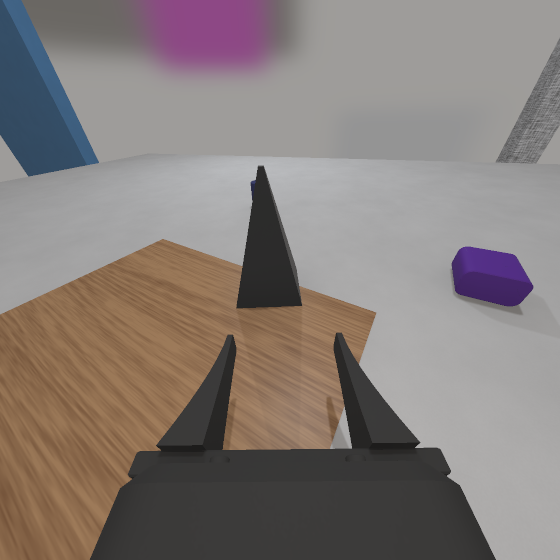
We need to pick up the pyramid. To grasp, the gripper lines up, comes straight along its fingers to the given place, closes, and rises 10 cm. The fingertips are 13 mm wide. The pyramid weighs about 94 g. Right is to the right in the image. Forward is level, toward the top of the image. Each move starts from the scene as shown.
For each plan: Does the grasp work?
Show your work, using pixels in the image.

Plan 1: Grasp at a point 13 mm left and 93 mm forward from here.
Open fingertips: [237, 248] and [296, 247]
Their height above the table: 37 mm
Way in: clear.
The fingers overlap it by 25 mm from their tips.
Width at the pads: 39 mm
Once gripped, the pads press on it about 15° from head-on.
Weight: about 94 g
Center of mass: [267, 261]
The pads can hold that.
Answer: Yes

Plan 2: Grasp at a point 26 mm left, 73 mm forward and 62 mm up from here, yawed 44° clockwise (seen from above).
Open fingertips: [213, 167] and [265, 178]
Their height above the table: 99 mm
Way in: clear.
Between the pads: nothing. They close 15 mm short of it.
Answer: No

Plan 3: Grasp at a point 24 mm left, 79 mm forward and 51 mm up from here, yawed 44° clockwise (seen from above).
Open fingertips: [221, 183] and [270, 196]
Their height above the table: 87 mm
Way in: clear.
Between the pads: nothing. They close 6 mm short of it.
Answer: No
